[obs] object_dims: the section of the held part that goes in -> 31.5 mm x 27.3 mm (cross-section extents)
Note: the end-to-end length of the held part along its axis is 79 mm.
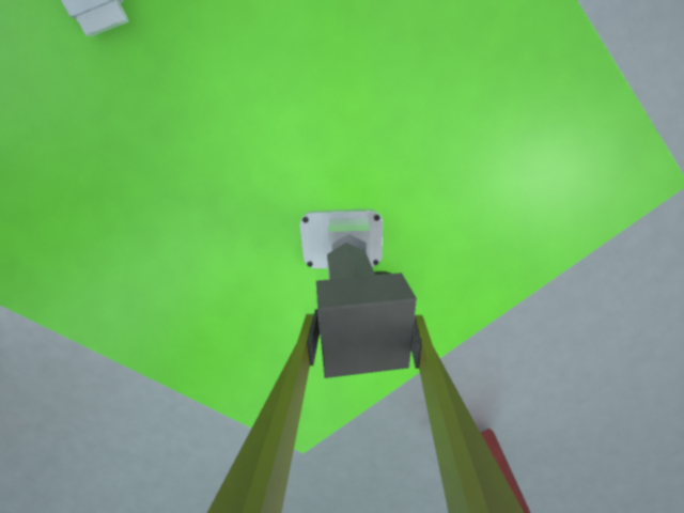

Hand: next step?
Tilt the held part's rear end 7.4 deg left, pivoting on its tip. Shift the held part 2.2 mm right and 2.9 mm to the far side. Then guide it straight in.
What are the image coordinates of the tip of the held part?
(346, 262)
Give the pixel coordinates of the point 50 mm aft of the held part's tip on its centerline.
(358, 305)
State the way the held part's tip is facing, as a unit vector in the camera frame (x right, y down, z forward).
[-0.11, -0.46, 0.88]
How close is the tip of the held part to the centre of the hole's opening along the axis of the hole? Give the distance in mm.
21.5 mm
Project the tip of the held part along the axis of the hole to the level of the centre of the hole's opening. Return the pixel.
(346, 249)
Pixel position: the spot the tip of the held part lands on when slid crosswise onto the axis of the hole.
(349, 265)
